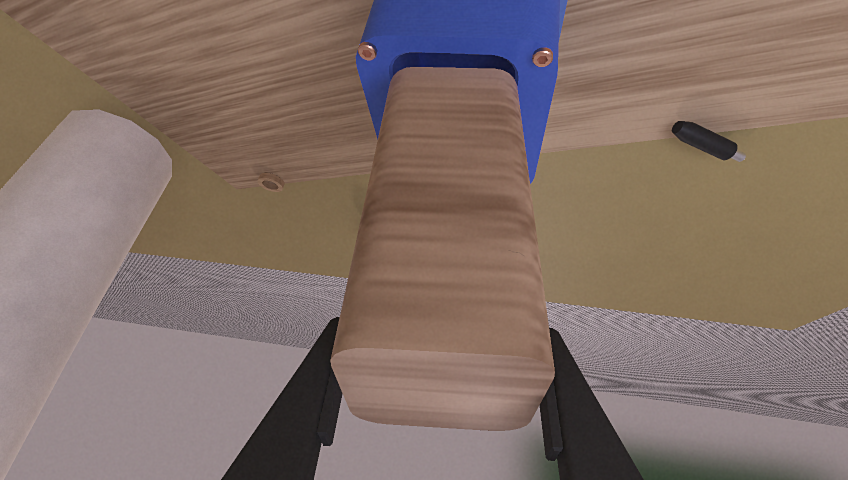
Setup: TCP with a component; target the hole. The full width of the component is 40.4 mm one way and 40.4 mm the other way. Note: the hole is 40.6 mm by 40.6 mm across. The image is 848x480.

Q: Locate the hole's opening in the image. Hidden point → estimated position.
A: (453, 103)

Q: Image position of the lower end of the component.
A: (451, 124)

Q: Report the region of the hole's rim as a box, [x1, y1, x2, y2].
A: [388, 53, 517, 144]

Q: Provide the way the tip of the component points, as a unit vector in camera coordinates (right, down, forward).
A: [0.06, -0.76, 0.64]

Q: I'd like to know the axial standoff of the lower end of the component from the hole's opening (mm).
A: 10.9 mm

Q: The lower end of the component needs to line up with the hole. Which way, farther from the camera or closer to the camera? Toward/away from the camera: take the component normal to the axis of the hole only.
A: Farther

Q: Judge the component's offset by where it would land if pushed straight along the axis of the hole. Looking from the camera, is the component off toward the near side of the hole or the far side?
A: Near side

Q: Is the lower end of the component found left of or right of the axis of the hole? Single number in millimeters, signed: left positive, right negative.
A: -0.5

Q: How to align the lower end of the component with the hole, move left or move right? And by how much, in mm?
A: Left, 0.5 mm

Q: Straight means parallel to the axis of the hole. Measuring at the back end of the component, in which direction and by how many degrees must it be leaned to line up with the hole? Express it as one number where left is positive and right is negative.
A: +4°

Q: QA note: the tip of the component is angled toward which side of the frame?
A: Left

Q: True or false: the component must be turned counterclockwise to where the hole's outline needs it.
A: True

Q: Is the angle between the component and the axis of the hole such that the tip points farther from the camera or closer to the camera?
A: Farther

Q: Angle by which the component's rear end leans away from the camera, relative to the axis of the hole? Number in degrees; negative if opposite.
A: -14

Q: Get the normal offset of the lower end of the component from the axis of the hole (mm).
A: 1.9 mm
